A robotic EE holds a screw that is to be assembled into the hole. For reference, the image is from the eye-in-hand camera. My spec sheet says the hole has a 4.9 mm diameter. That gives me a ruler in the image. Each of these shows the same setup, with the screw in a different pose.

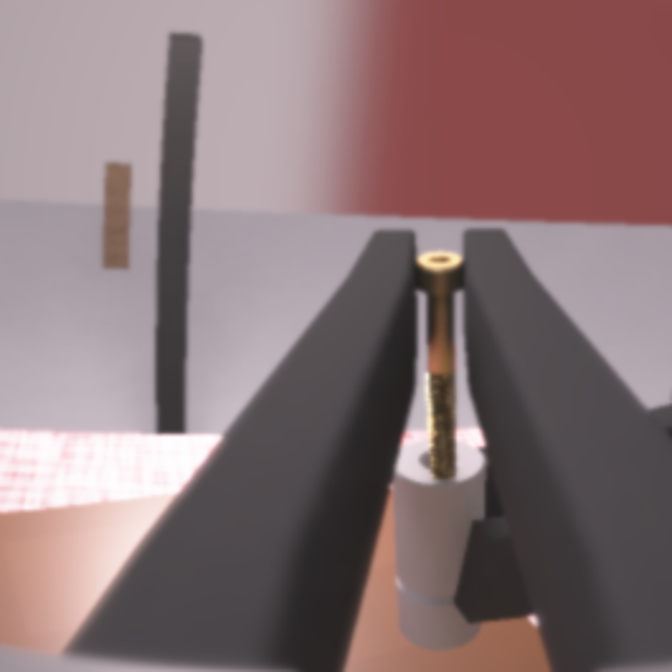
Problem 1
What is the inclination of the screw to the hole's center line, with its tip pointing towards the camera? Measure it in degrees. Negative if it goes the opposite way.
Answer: 0
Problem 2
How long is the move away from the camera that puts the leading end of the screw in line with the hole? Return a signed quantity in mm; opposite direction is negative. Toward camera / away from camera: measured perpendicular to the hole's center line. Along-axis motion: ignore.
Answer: +4
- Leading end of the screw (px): [443, 474]
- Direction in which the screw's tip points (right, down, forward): [0.01, 0.97, 0.24]

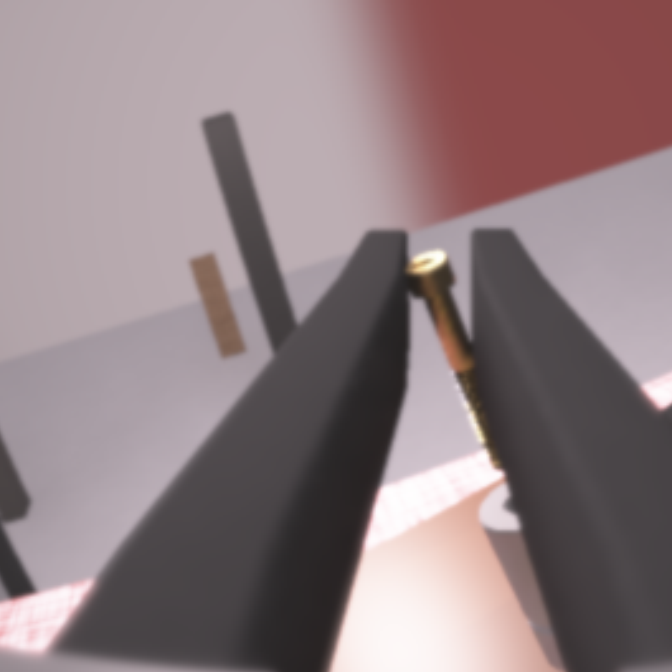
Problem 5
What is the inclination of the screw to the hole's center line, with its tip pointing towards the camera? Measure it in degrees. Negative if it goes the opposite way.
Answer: 0
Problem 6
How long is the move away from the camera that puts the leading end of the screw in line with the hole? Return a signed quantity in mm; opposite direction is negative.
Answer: +1
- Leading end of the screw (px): [504, 463]
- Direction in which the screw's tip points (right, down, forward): [0.34, 0.91, 0.24]

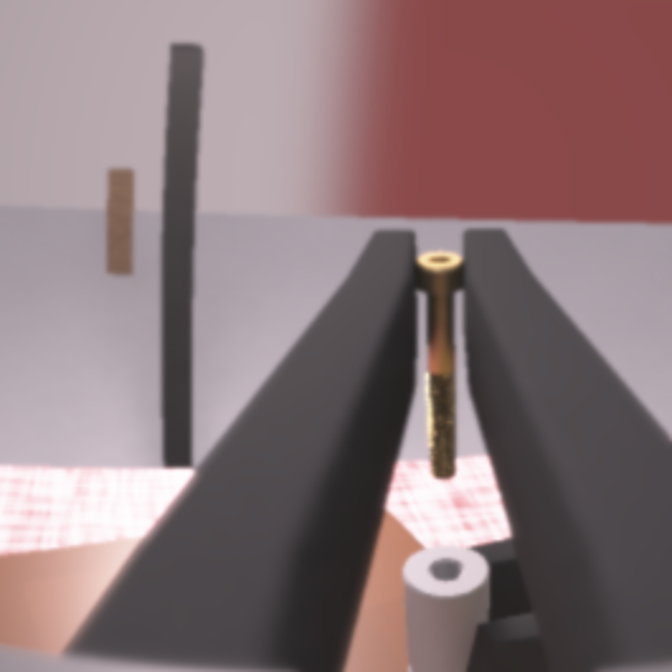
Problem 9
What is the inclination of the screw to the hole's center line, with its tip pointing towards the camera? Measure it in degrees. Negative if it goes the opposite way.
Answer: 0
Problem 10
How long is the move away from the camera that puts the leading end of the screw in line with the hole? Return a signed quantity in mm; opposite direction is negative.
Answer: +5
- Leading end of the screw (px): [443, 474]
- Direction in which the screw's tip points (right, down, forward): [0.01, 0.97, 0.24]

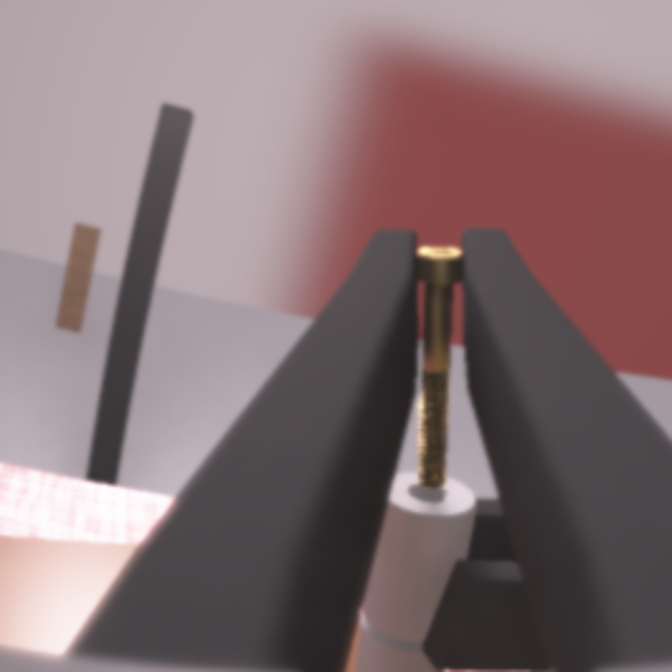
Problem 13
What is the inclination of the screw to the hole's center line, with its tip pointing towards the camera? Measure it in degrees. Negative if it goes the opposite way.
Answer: 0
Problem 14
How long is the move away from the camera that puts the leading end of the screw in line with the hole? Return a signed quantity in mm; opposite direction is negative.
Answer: +1
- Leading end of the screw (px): [431, 483]
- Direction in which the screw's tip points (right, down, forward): [-0.04, 1.00, 0.09]

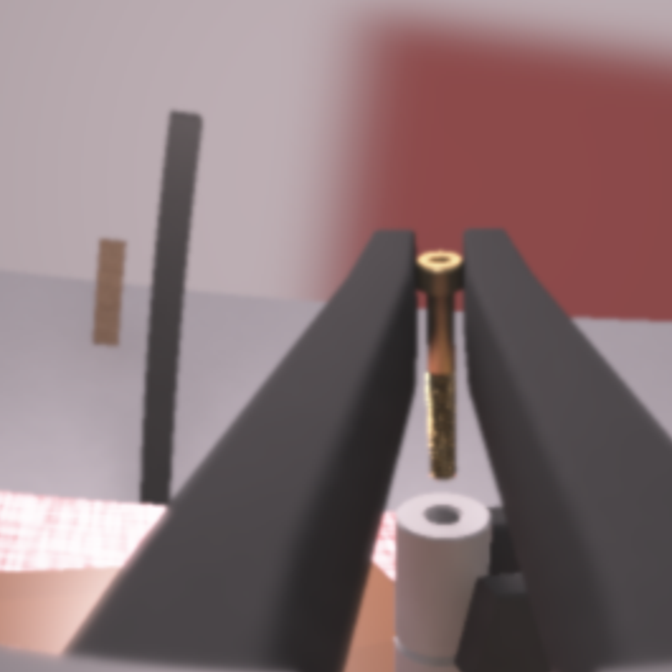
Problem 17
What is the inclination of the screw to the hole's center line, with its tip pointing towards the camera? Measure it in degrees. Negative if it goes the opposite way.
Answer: -6
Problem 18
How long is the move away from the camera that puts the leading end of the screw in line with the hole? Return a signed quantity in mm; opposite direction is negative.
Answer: -2
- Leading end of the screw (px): [443, 474]
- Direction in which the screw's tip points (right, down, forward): [0.01, 0.97, 0.24]

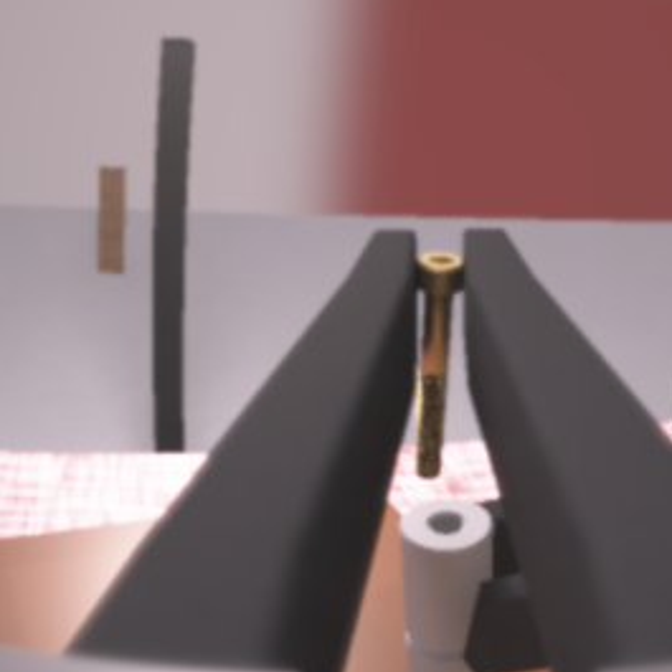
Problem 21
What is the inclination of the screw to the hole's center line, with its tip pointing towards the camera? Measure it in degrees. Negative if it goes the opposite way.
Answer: 0
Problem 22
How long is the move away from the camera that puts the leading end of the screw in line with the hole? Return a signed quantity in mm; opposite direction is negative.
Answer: 0
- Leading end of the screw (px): [427, 473]
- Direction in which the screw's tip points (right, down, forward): [-0.06, 0.97, 0.25]

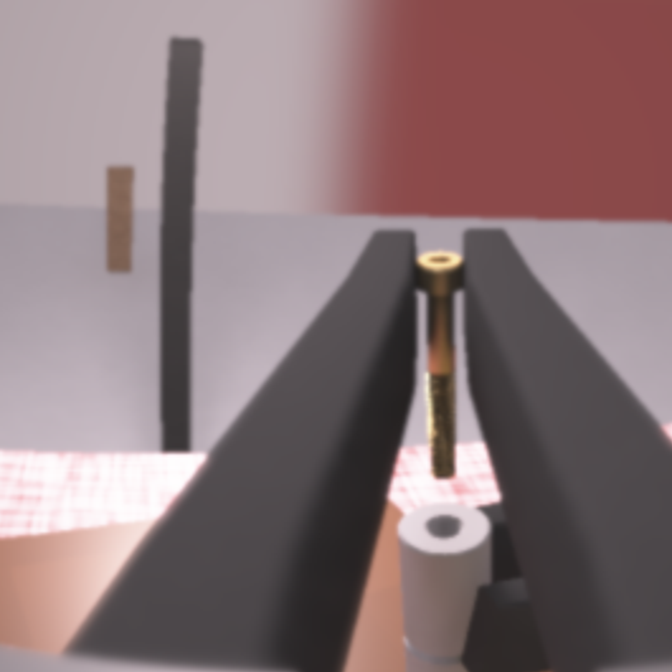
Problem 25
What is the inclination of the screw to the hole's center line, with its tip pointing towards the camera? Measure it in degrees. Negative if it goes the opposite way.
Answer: 0
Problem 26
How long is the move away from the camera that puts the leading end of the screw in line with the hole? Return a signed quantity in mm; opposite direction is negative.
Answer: 0
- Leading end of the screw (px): [443, 474]
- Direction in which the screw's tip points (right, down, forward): [0.01, 0.97, 0.24]

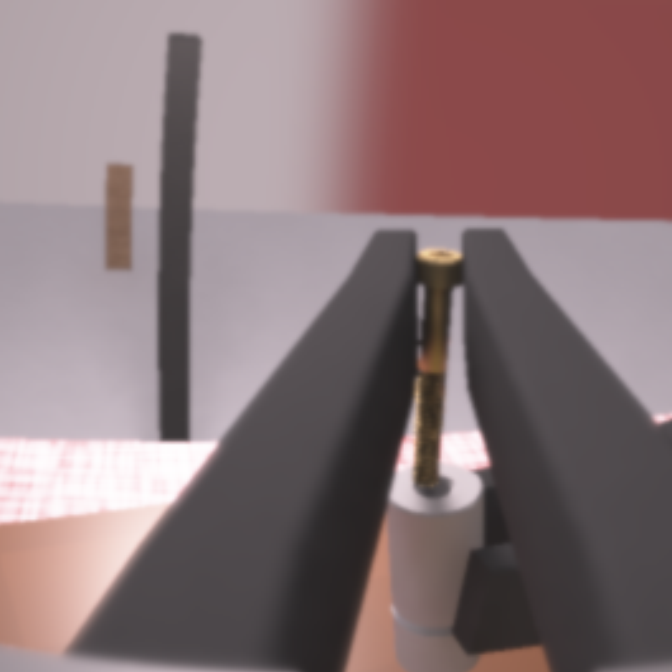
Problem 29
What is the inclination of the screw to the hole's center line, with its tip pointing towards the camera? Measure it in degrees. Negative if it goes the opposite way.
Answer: +6
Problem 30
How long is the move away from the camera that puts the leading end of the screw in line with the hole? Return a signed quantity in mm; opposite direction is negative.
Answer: 0
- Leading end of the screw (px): [425, 480]
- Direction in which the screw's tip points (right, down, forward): [-0.07, 0.99, 0.15]
